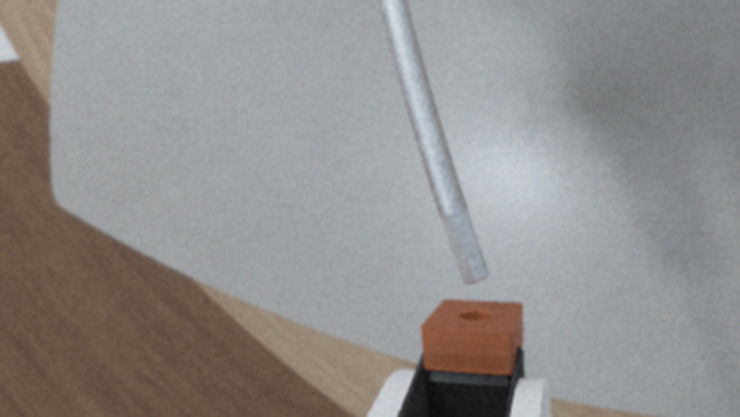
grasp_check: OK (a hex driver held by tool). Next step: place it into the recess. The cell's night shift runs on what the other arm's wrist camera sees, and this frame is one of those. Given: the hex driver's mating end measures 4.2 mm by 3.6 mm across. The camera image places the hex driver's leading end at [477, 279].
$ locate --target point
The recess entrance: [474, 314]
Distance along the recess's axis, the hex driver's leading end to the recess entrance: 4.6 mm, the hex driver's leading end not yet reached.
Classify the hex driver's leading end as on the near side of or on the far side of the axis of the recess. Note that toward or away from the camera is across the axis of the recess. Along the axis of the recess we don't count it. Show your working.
Tip at [477, 279], recess at [474, 314]
Gap along the axis ≈ 4.6 mm
Pushed straight in, it lands at [478, 310]
Its miss has a component of 4.2 px to the far side
Scale that way ≈ 2.29 px/mm
Offset = 4.2 / 2.29 = 1.8 mm
So: Far side
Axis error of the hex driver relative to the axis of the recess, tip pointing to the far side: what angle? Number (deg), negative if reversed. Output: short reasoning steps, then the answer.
If it were straight, the hex driver would be seen about 74° from end-on
It's seen about 79° from end-on
Its rear end leans 79 - 74 = 5° to the far side, so its tip points to the near side
So: -5
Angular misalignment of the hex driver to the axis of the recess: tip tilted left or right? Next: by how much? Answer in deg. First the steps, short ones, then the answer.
Tip at [477, 279]
30 mm back along its center line: [412, 75]
If it were straight, that would be at [475, 63]
The difference has a component of 63.4 px left
At about 7.12 px/mm, that's 63.4 / 7.12 = 8.9 mm
Its rear end leans asin(8.9 / 30) = 17° that way, so its tip points right
So: Right, 17 degrees
